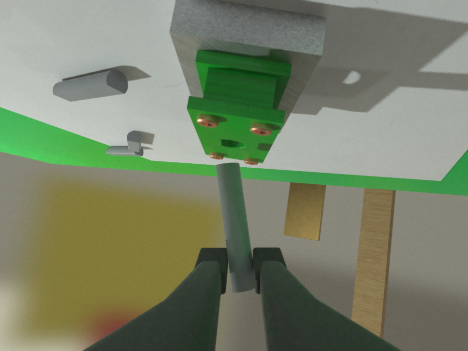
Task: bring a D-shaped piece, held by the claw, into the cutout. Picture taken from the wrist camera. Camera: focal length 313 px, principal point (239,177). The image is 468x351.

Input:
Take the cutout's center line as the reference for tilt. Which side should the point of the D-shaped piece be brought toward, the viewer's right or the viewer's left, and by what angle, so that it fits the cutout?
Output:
The viewer's right, 17°
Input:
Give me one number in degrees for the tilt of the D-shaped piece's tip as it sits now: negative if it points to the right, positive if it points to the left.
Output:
+17°
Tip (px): (225,165)
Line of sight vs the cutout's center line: 76 degrees
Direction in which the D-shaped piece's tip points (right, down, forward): [-0.14, -0.98, 0.12]
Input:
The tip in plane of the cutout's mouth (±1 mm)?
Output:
No
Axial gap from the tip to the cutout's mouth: 8 mm
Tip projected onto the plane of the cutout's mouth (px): (228,143)
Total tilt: 17 degrees
